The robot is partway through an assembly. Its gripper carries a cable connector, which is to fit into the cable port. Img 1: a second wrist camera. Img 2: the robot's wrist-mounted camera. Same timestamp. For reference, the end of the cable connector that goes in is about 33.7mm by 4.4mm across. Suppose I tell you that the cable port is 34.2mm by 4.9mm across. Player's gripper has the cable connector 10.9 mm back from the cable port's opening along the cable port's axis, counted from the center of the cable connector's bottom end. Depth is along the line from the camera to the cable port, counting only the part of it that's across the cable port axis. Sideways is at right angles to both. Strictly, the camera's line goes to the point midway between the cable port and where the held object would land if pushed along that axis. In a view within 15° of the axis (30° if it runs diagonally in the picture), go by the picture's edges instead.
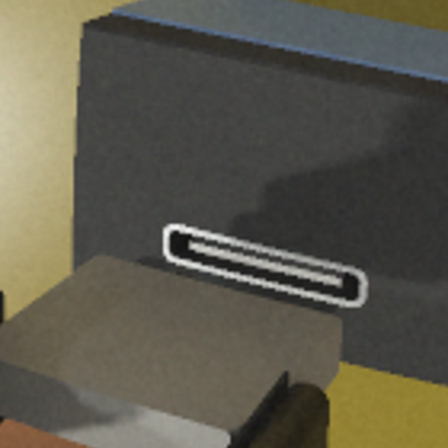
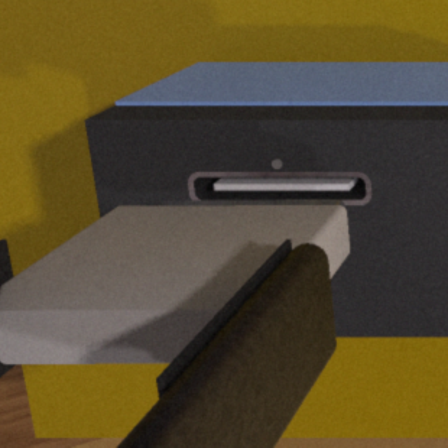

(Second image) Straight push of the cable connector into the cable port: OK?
Yes. It's lined up and straight, so slide it straight in.
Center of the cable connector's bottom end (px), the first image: (236, 291)
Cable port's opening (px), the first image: (261, 265)
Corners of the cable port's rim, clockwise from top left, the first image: (169, 228), (361, 275), (358, 303), (168, 255)
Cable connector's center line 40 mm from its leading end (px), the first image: (115, 411)
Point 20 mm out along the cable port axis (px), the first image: (212, 314)
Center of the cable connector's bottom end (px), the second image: (255, 210)
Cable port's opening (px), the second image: (280, 188)
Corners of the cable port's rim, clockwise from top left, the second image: (192, 177), (365, 177), (366, 200), (195, 200)
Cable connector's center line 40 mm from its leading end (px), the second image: (132, 324)
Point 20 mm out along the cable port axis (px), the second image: (233, 231)
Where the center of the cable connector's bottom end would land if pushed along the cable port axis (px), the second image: (279, 188)
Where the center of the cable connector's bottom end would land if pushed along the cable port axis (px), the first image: (261, 266)
